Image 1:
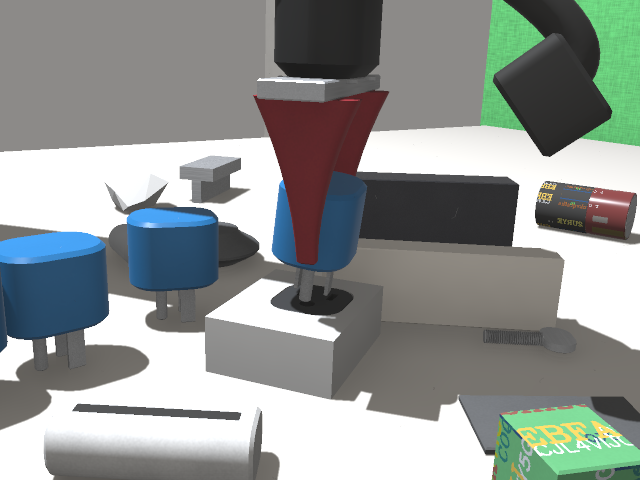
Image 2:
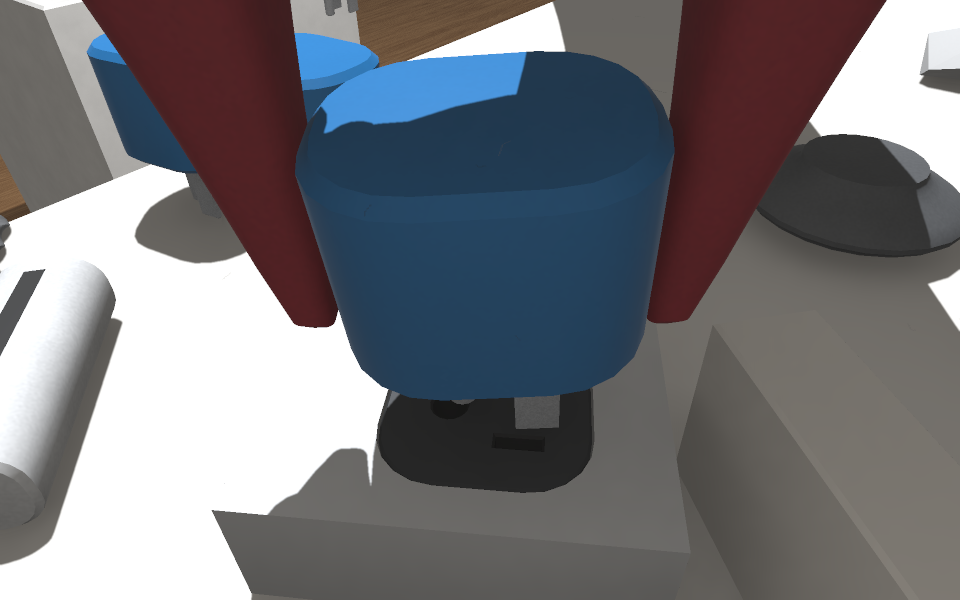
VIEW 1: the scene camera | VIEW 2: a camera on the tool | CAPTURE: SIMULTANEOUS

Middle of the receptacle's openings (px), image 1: (312, 298)
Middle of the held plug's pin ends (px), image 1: (308, 294)
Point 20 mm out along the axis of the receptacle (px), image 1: (314, 250)
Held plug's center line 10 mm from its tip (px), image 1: (312, 271)
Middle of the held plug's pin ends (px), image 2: (501, 392)
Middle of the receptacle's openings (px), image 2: (487, 406)
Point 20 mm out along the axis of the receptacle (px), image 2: (485, 305)
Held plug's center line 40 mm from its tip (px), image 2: (485, 176)
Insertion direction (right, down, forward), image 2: [0.02, 0.78, 0.63]
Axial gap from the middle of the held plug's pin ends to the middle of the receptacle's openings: 0.8 mm
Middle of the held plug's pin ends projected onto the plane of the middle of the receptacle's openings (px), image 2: (501, 395)
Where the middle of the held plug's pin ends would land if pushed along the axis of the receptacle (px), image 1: (308, 296)
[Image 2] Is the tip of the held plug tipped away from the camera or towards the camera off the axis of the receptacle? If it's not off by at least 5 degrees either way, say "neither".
Away
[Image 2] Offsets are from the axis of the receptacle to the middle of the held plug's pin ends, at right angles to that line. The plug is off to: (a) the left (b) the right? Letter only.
b
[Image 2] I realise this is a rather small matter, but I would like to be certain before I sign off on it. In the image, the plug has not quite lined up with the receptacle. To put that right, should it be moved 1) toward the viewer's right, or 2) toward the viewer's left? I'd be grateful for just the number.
2
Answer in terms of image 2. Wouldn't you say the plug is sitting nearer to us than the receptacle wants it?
No
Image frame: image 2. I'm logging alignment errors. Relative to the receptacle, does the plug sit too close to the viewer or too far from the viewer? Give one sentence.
It sits too far from the viewer.
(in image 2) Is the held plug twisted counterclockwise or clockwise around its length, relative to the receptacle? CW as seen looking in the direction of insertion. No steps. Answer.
Counterclockwise
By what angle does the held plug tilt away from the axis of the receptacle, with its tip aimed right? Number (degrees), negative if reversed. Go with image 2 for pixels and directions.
2.6
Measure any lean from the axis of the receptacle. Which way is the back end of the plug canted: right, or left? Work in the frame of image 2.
It's canted left.
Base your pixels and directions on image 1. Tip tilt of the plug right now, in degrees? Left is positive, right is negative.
+5.7°
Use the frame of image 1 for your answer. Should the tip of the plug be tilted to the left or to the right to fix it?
The tip should be tilted to the right.
